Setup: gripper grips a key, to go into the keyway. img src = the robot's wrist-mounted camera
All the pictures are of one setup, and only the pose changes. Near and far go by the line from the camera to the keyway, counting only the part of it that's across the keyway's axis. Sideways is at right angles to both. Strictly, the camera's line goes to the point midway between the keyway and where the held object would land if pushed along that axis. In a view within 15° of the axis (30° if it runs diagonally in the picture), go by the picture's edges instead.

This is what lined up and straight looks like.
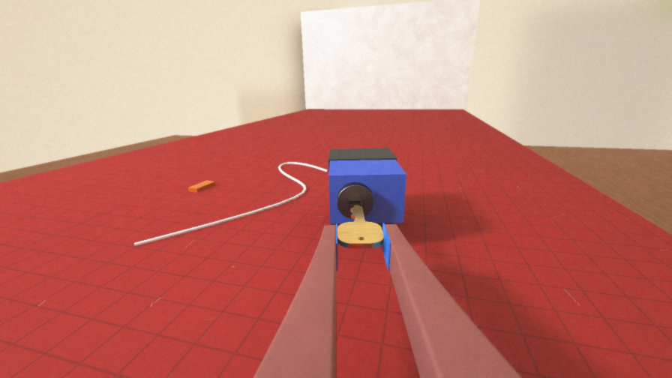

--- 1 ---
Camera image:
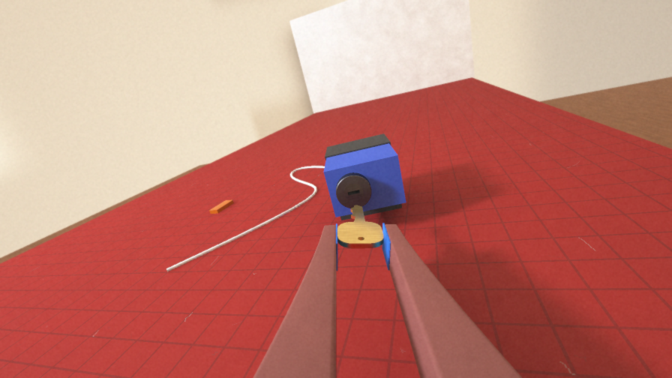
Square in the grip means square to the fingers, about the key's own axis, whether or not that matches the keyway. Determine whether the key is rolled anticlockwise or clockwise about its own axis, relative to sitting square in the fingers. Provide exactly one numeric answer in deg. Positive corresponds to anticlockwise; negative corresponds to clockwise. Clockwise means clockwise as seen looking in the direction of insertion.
0
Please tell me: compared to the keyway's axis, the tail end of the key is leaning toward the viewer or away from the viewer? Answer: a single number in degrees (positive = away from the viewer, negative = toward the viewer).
0
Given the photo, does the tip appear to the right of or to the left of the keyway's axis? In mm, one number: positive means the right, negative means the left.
0
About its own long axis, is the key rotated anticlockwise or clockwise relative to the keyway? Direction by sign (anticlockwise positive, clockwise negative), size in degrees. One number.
-13
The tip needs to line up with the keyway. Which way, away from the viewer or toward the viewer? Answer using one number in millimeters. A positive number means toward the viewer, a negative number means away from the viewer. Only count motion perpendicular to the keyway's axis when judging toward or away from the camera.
+5

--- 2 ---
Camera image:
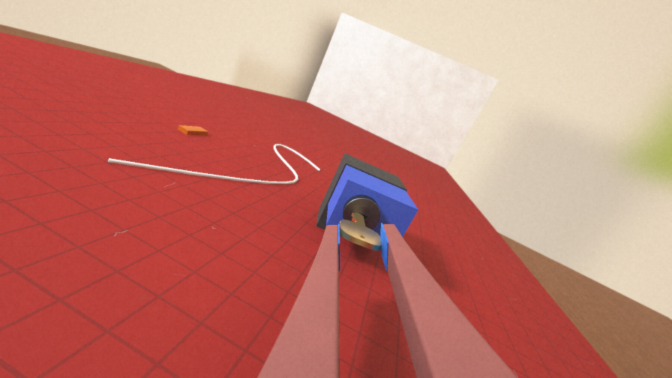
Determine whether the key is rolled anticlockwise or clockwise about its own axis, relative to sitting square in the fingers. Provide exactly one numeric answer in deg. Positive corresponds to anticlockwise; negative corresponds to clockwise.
-23
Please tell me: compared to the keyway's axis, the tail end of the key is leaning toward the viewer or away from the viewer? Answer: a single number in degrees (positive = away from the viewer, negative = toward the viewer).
-6
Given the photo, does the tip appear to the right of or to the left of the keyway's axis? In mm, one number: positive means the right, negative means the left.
-3
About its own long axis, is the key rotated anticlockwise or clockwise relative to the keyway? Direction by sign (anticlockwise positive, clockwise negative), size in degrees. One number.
+2
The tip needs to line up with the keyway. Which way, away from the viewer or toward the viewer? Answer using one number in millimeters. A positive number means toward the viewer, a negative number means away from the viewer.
-2

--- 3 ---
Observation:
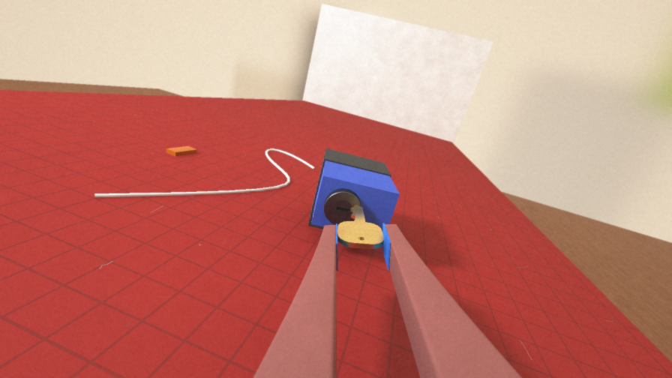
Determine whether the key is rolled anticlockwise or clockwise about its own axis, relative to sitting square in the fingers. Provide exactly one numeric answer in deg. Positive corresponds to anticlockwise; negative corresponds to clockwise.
-6
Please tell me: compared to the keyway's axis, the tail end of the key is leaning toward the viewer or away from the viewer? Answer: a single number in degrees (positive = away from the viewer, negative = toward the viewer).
0
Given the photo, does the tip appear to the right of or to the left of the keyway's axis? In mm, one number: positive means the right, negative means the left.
+10
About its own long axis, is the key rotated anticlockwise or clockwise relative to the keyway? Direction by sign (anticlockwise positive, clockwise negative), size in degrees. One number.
+10
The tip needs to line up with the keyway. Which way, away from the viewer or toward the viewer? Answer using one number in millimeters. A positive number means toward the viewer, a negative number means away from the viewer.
-2

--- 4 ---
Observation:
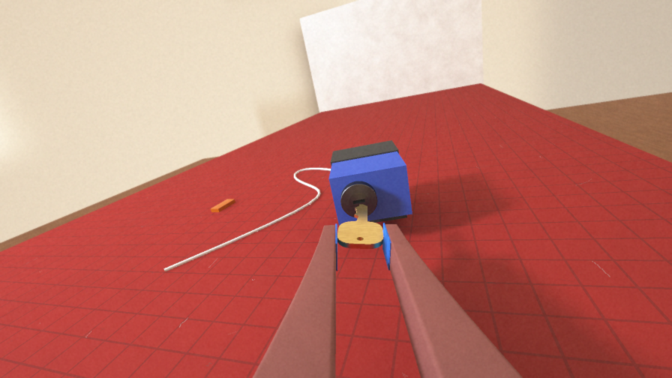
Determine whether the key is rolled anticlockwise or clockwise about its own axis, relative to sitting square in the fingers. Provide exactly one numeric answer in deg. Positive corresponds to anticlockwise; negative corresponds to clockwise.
0
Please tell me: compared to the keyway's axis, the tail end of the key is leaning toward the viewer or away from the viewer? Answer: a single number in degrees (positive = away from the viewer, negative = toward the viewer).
0
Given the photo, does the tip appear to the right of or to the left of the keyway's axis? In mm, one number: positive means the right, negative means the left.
+1
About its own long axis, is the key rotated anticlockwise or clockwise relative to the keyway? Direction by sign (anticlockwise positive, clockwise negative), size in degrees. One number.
-10

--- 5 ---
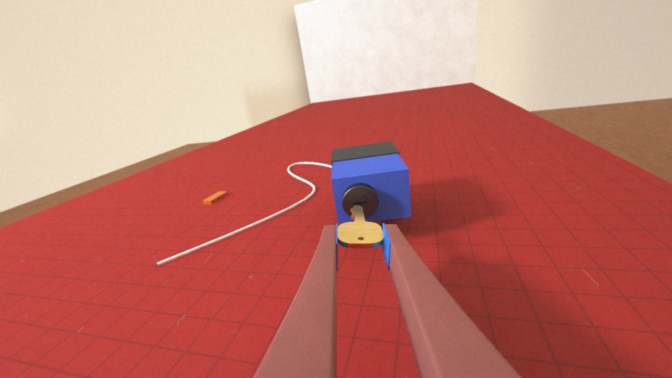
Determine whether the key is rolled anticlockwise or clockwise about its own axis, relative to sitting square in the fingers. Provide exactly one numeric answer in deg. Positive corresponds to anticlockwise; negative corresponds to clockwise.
0
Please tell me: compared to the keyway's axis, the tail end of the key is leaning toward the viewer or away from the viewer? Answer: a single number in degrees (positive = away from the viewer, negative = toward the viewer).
-2
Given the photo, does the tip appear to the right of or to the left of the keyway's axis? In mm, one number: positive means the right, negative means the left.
-4
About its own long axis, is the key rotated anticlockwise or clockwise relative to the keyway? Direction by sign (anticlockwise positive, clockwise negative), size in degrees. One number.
-7
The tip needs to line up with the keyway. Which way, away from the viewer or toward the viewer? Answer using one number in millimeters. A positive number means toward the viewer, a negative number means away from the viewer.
-2

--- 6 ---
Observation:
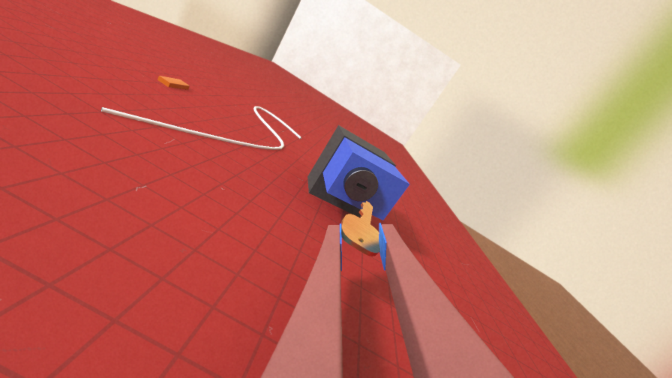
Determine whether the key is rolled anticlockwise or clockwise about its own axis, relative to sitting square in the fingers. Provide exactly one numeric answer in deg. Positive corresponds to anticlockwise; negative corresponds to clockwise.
-32
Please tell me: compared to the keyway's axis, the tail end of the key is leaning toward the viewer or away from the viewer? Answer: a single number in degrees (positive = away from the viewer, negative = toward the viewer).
-8
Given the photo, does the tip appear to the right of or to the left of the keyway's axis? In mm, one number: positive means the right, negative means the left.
-2
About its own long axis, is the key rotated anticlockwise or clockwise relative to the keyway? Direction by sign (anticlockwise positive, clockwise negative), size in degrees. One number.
+1

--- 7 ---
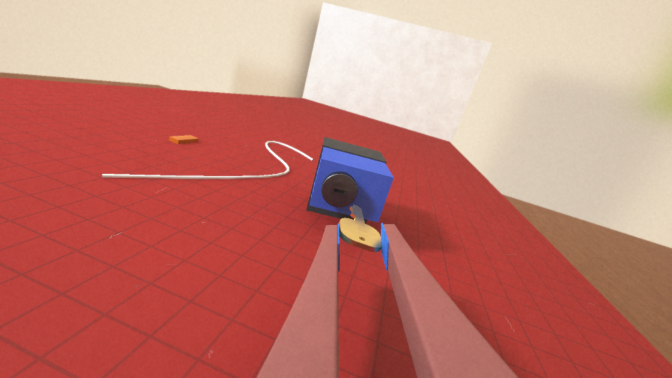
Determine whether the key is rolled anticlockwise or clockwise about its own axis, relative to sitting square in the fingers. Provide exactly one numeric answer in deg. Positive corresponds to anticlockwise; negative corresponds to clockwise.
-23
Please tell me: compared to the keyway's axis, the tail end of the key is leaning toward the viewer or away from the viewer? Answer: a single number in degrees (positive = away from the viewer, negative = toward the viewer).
0
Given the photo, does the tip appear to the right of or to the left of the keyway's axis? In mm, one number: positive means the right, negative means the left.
+11
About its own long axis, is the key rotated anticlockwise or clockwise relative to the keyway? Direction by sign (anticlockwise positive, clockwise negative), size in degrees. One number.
-7
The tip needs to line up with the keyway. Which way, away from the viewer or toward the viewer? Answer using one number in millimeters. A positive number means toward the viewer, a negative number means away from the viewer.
+7
